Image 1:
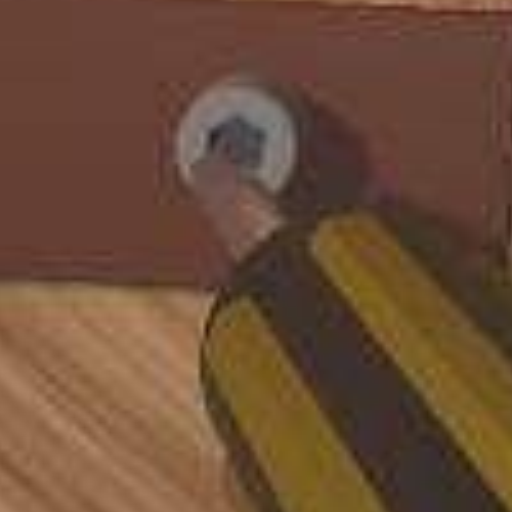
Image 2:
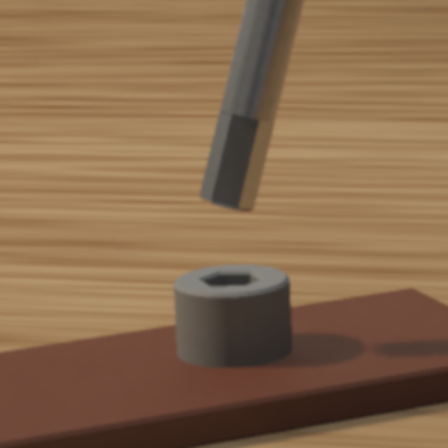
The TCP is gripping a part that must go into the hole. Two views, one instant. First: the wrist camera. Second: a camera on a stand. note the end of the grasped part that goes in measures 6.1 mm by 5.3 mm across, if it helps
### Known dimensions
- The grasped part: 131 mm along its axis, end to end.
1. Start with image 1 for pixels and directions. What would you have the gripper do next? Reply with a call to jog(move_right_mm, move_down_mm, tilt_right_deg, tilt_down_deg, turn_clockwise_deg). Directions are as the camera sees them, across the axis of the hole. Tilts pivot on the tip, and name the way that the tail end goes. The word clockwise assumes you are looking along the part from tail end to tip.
jog(0.5, -0.6, -18, 0, 3)
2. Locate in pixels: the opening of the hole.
(236, 148)
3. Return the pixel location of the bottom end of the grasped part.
(218, 174)
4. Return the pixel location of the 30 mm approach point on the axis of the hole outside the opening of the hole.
(187, 226)
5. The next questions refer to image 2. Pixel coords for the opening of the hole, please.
(231, 278)
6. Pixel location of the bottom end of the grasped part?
(225, 206)
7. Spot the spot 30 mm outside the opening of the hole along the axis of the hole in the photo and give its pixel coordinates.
(218, 5)
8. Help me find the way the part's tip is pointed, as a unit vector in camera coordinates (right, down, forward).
[-0.23, 0.97, 0.12]
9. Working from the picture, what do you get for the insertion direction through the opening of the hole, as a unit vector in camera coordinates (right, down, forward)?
[0.05, 0.96, 0.26]
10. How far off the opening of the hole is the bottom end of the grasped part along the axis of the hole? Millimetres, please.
8.3 mm
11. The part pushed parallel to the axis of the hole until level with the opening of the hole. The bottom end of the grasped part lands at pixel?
(229, 280)
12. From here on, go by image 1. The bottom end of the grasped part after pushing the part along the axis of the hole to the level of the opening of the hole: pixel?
(231, 154)
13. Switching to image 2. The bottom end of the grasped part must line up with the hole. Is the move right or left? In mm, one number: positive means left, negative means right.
-0.2
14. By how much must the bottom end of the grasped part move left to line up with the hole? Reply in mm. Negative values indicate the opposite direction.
-0.2
